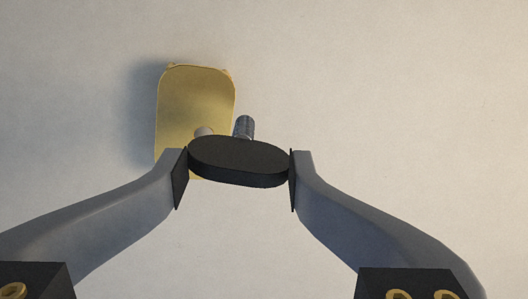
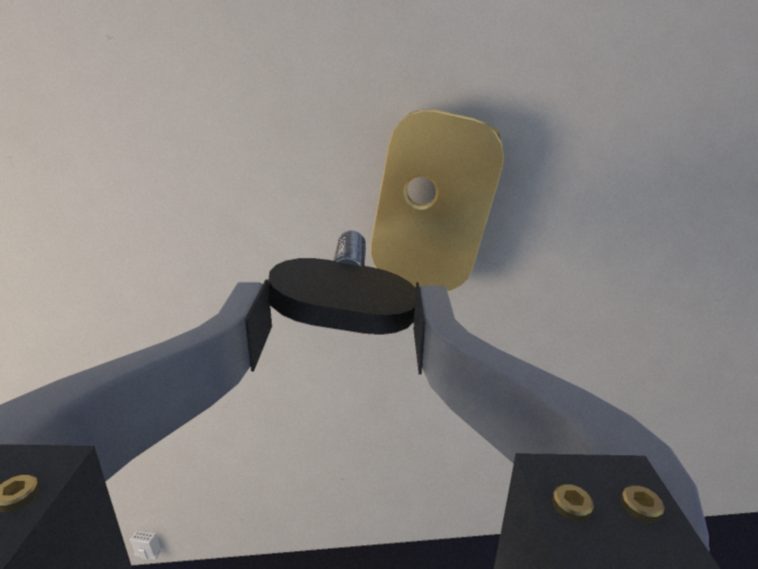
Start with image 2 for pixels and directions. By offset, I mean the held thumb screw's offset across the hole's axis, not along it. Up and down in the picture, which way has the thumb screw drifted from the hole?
Down
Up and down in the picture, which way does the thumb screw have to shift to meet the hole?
Up
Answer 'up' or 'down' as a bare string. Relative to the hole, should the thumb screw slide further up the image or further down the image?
up
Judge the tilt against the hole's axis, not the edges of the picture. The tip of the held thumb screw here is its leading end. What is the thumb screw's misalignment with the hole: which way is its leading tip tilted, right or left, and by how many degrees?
Left, 12 degrees
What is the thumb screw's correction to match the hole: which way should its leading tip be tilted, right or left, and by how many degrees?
Right, 12 degrees
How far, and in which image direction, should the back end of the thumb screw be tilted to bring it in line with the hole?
12° to the left
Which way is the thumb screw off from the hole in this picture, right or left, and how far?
Left, 20.4 mm
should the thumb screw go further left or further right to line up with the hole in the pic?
further right
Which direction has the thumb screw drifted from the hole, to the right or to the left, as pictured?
It has drifted to the left.
